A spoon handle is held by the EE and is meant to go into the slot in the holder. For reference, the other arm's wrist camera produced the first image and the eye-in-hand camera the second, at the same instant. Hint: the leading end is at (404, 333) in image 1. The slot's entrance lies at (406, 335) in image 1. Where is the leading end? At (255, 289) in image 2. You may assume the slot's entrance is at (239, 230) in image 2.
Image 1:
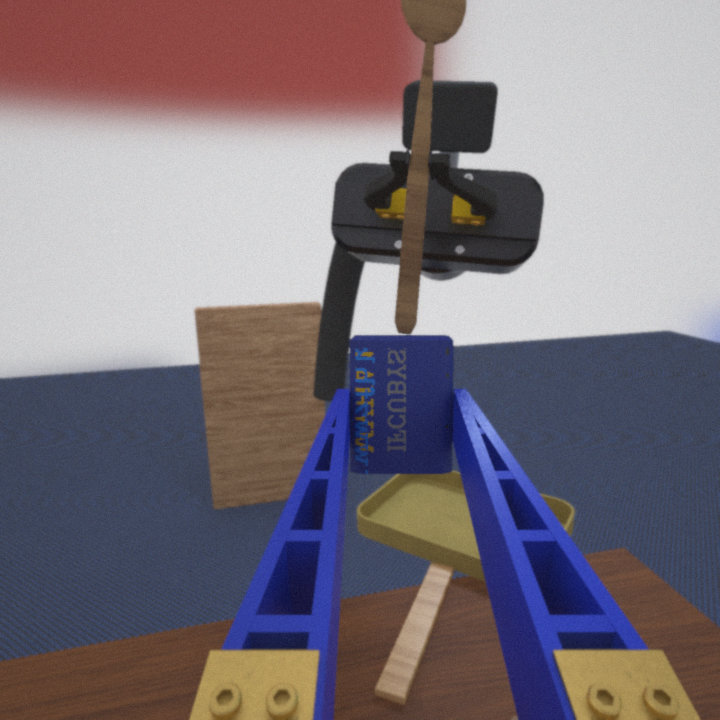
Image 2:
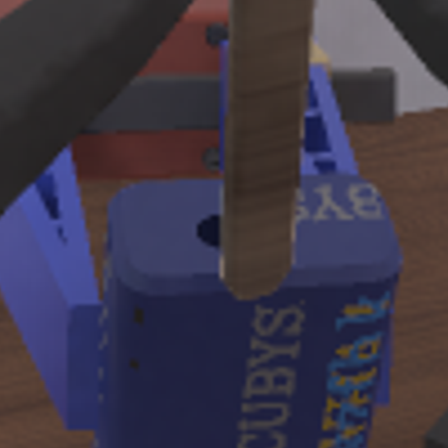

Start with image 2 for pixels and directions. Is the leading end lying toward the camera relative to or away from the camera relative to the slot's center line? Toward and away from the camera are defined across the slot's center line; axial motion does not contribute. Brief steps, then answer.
Image 2: leading end at (255, 289), slot at (239, 230)
Image 1: leading end at (404, 333), slot at (406, 335)
Let g be the gap along the axis, d the offset away from image 2's camera, and s the offset to the right in image 2
s ≈ 2.7 mm
In image 2 it looks -6.1 mm out along the axis: 0.74 g + 0.67 d - 0.01 s = -6.1
In image 1 it looks 0.7 mm out along the axis: 1.0 g - 0.01 d = 0.7
Solving: g = 0.6 mm, d = -9.7 mm
Final answer: Toward
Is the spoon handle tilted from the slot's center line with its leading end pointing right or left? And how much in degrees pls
Right, 2°
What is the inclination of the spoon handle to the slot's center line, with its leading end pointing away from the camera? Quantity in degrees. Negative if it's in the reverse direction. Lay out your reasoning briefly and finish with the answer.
If it were straight, the spoon handle would be seen about 46° from end-on
It's seen about 32° from end-on
Its rear end leans 46 - 32 = 14° toward the camera, so its leading end points away from the camera
Final answer: +14
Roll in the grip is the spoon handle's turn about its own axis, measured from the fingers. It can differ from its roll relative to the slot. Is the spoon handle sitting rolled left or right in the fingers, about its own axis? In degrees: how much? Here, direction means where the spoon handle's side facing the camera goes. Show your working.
Across its leading end, its midline runs from (234, 294) to (275, 283)
Square in the fingers, that would run from (233, 288) to (277, 289)
So it's rolled about 19° right
Final answer: Right, 19°
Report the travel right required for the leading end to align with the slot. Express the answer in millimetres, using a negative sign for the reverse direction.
-2.7
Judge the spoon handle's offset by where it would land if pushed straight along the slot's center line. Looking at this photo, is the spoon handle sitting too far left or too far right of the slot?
It's sitting too far right.
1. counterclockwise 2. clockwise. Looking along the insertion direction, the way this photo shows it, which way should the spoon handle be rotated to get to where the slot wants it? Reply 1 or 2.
2
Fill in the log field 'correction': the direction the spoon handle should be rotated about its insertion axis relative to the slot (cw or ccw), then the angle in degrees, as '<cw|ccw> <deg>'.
cw 10
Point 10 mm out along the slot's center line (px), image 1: (407, 305)
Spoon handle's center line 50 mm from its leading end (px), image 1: (415, 204)
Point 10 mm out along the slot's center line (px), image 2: (247, 164)
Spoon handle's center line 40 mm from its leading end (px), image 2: (269, 56)
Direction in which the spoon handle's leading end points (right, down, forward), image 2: [-0.06, 0.74, 0.67]
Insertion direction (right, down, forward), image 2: [-0.11, 0.87, 0.48]
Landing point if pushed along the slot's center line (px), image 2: (254, 292)
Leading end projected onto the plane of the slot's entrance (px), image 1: (404, 334)
